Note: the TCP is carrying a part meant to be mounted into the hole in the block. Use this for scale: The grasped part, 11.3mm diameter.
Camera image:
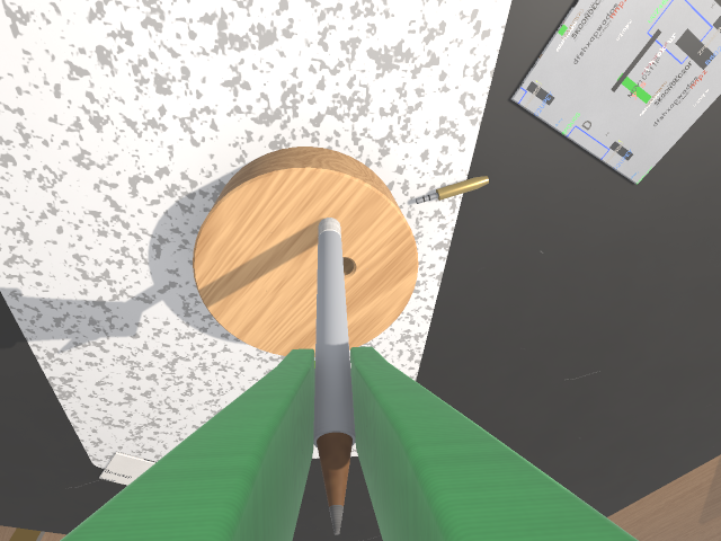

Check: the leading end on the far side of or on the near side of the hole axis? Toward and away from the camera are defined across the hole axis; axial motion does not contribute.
near side
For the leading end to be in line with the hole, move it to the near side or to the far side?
far side
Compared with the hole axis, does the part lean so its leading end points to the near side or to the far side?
near side
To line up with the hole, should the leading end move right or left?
right
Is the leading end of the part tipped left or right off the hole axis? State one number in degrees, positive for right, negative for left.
3
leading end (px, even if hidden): [329, 226]
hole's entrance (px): [343, 267]
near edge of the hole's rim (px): [342, 258]
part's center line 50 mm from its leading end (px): [331, 290]
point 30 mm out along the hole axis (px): [348, 300]
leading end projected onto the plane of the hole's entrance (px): [329, 225]
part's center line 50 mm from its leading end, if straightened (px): [335, 280]
